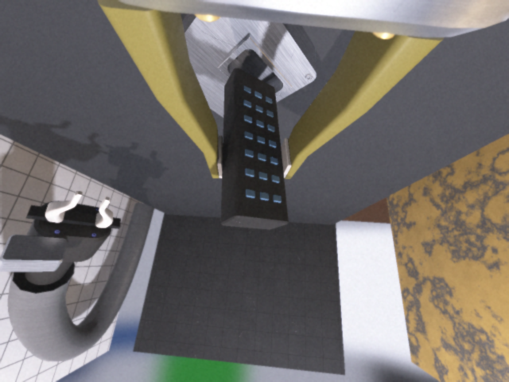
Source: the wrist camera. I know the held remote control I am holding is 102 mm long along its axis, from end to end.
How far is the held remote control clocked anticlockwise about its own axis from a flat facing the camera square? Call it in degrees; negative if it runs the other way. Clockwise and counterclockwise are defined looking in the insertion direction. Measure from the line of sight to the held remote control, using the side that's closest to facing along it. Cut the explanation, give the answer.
-32
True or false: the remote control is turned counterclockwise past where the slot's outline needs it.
True
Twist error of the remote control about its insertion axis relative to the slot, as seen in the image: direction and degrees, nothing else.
counterclockwise 16°
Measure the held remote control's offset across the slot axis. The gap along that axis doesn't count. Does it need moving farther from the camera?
No.
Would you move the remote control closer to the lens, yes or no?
Yes
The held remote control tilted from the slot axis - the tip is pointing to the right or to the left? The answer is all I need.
Left
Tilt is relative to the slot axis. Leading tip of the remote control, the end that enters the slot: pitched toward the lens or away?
Away
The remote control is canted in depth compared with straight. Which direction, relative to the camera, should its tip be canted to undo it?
Toward the camera
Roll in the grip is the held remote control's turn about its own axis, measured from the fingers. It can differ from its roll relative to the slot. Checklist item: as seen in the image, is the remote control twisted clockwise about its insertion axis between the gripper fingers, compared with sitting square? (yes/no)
Yes
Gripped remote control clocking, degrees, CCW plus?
-26°
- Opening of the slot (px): [256, 77]
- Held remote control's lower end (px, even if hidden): [250, 87]
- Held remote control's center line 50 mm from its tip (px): [252, 144]
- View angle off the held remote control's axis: 40°
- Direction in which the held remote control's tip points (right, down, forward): [-0.04, -0.93, 0.38]
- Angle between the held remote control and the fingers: 90°
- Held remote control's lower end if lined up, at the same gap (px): [255, 82]
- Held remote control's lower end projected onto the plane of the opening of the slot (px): [250, 82]
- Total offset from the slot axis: 6.1 mm
